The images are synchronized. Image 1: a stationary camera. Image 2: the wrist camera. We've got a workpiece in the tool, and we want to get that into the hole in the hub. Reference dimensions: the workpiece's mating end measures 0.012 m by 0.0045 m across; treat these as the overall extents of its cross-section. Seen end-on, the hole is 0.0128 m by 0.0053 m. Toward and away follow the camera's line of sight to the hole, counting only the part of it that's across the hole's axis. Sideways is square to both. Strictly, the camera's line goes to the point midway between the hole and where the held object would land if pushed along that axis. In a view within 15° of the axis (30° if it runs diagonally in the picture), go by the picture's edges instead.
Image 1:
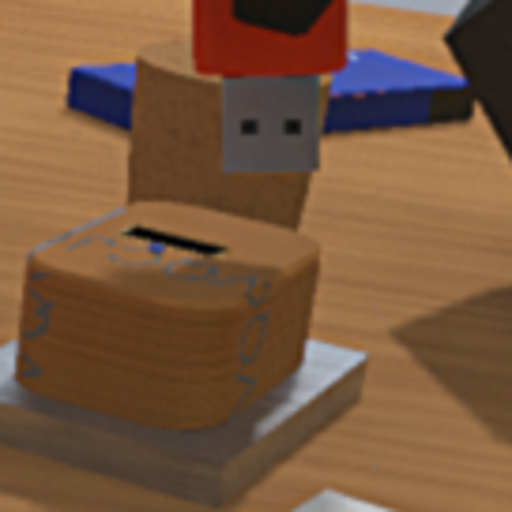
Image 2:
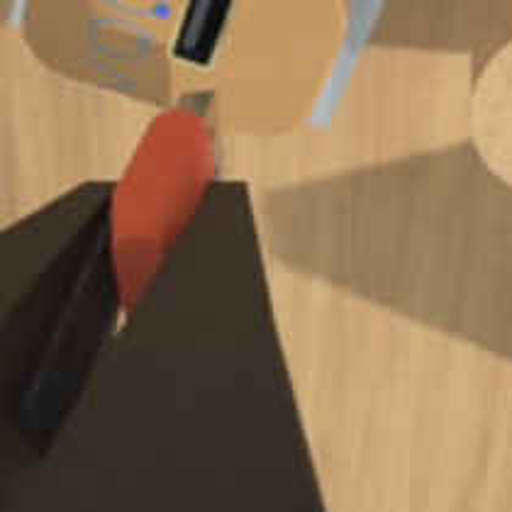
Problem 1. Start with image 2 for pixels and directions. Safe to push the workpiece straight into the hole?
No. Swing the workpiece's tail end 9° away from the camera, pivoting on its tip. Twist it 25° clockwise, as seen from its tail end. Shift the workpiece 5.5 mm left and 9.0 mm towards the camera. Then push it straight in.

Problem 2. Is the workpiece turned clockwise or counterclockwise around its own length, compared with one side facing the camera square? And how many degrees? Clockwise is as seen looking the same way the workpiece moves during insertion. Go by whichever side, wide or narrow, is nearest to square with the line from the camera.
25° counterclockwise

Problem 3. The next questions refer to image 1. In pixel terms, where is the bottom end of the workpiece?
(269, 170)

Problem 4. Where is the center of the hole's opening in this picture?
(174, 241)

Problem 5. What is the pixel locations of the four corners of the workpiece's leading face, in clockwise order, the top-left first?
(220, 168), (316, 165), (319, 172), (221, 175)

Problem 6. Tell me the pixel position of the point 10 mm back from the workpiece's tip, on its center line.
(270, 88)

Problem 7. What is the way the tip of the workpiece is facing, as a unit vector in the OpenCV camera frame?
[0.03, 0.92, 0.40]

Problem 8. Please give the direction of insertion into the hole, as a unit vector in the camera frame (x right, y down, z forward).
[-0.11, 0.88, 0.46]

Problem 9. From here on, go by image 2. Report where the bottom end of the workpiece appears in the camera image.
(203, 132)

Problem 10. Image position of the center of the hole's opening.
(202, 24)

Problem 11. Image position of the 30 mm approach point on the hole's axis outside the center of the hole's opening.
(139, 160)

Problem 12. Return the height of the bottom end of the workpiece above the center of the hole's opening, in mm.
10.2

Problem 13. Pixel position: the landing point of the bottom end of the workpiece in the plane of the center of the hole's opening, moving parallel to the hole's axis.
(220, 90)

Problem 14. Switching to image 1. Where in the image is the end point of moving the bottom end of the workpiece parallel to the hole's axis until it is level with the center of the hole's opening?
(256, 249)
